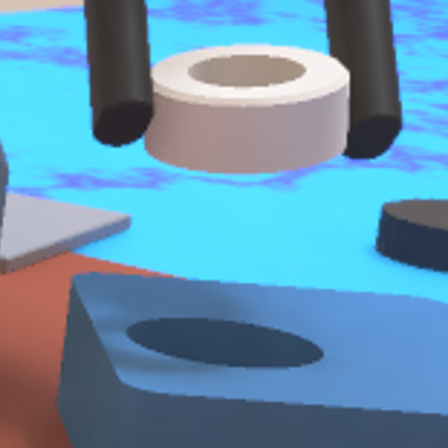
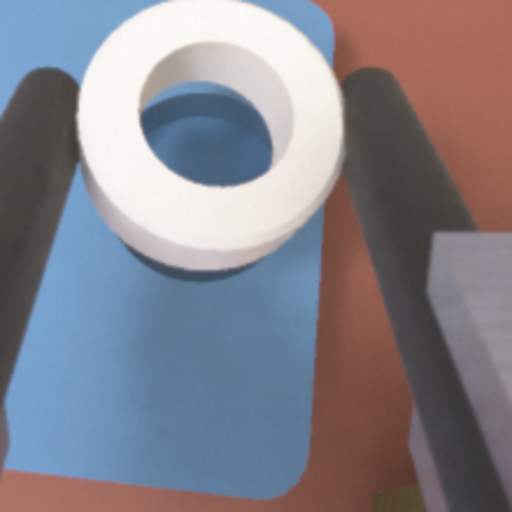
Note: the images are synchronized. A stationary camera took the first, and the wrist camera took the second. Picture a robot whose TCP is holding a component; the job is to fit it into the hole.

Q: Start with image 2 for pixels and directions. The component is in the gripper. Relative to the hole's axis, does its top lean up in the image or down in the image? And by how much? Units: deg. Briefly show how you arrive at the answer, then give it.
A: Bottom at (203,145)
10 mm back along its center line: (212,123)
If it were straight, that would be at (202,129)
The difference has a component of 6.5 px up in the image
At about 6.48 px/mm, that's 6.5 / 6.48 = 1.0 mm
Its top leans asin(1.0 / 10) = 6° that way, so its bottom points down in the image
=> up, 6°
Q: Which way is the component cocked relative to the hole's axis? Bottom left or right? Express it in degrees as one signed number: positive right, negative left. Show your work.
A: Bottom at (203,145)
10 mm back along its center line: (212,123)
If it were straight, that would be at (202,129)
The difference has a component of 9.7 px right
At about 6.72 px/mm, that's 9.7 / 6.72 = 1.4 mm
Its top leans asin(1.4 / 10) = 8° that way, so its bottom points left
=> -8
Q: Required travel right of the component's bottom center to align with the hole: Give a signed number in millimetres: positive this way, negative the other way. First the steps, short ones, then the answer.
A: Bottom at (203,145), hole at (200,183)
Gap along the axis ≈ 39.8 mm
Pushed straight in, it lands at (204,193)
Its miss has a component of 4.6 px right
Scale that way ≈ 4.84 px/mm
Offset = 4.6 / 4.84 = 1.0 mm
=> -1.0
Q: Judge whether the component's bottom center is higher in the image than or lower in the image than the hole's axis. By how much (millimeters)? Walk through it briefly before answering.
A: Bottom at (203,145), hole at (200,183)
Gap along the axis ≈ 39.8 mm
Pushed straight in, it lands at (204,193)
Its miss has a component of 10.3 px down in the image
Scale that way ≈ 4.8 px/mm
Offset = 10.3 / 4.8 = 2.1 mm
=> lower, 2.1 mm
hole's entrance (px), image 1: (224,342)
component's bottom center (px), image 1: (244,143)
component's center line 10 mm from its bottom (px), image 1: (245,93)
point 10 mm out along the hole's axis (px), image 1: (231,293)
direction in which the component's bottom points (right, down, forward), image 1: [0.06, 0.89, 0.46]
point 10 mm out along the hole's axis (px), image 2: (199,173)
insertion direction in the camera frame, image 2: [0.00, 0.34, 0.94]
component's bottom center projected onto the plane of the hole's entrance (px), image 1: (217,339)
